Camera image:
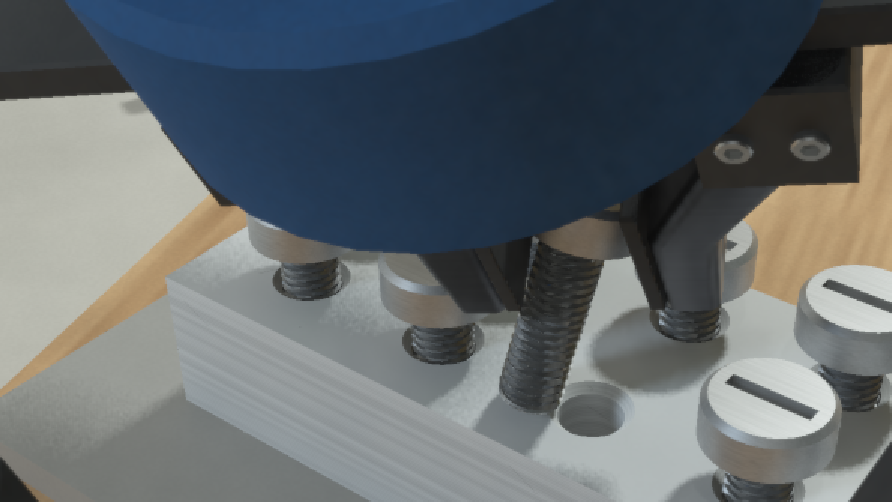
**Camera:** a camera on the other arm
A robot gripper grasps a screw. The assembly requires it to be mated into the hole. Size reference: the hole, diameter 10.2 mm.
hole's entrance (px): [591, 408]
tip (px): [528, 395]
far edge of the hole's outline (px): [591, 387]
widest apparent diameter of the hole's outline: 68 px
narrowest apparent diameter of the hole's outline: 44 px
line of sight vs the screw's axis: 54°
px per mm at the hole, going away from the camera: 4.3
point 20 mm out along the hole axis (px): [596, 300]
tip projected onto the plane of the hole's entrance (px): [528, 401]

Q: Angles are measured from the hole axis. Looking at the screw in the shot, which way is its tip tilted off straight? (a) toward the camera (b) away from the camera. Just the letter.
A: a

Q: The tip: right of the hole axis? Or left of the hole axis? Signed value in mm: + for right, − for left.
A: -9.4

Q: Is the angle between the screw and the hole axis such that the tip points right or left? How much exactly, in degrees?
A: left, 13°

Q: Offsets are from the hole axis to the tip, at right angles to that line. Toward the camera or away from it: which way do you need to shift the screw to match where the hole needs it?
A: Toward
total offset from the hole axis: 9.5 mm
